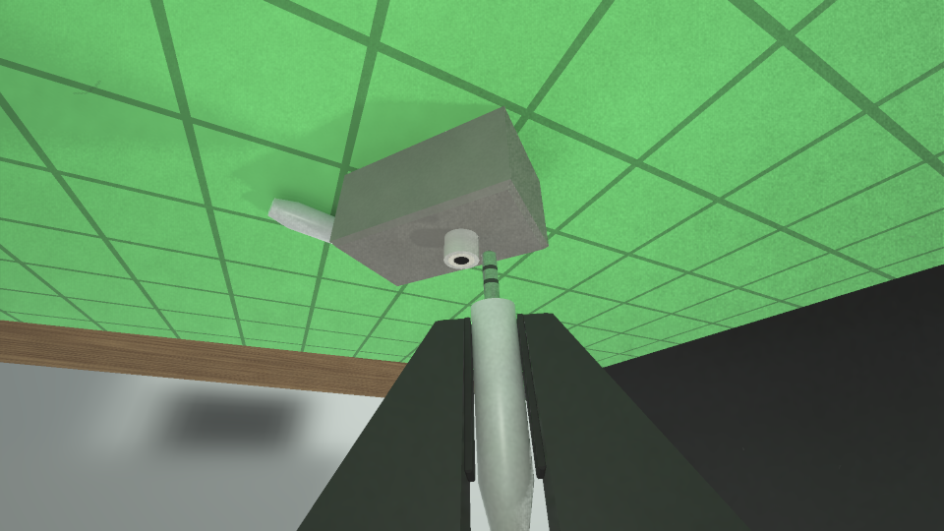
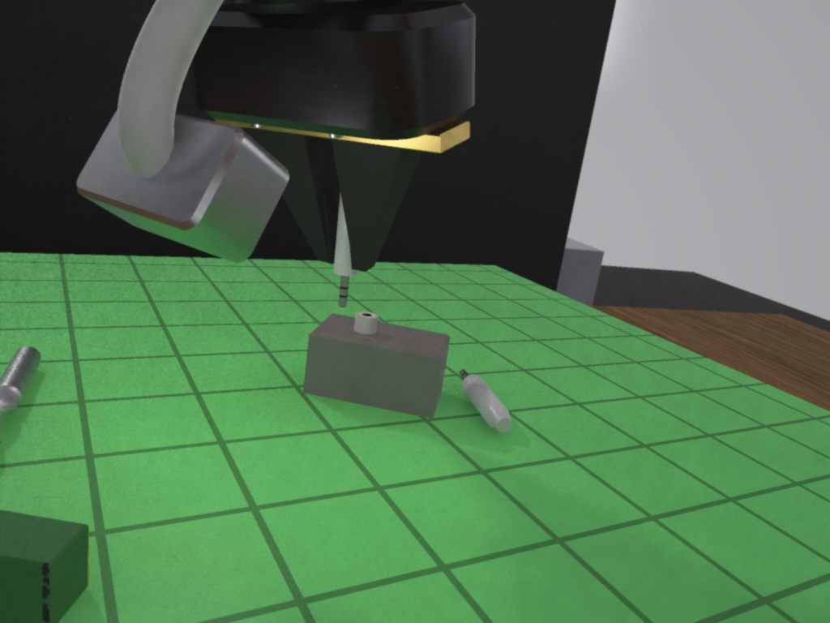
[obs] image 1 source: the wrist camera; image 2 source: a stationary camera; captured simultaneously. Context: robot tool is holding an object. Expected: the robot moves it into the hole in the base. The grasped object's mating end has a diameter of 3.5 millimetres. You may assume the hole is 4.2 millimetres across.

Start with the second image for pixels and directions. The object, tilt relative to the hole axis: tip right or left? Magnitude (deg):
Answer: right, 1.5 degrees
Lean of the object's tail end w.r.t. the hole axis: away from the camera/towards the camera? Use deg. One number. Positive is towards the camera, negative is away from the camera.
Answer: -0.9
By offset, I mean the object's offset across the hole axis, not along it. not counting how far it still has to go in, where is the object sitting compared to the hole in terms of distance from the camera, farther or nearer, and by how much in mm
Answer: nearer, 2 mm
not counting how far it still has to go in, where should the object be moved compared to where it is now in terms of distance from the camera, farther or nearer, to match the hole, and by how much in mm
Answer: farther, 2 mm
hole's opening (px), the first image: [461, 260]
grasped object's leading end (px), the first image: [488, 253]
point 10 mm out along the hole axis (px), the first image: [461, 295]
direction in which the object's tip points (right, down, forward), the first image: [-0.04, -0.87, 0.50]
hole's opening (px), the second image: [367, 314]
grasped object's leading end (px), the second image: [342, 306]
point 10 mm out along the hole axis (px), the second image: [370, 291]
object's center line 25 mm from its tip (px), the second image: [347, 246]
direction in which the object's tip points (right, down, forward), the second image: [-0.11, 0.96, 0.26]
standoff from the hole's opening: 3 mm
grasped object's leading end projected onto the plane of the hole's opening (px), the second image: [341, 313]
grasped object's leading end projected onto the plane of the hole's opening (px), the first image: [488, 242]
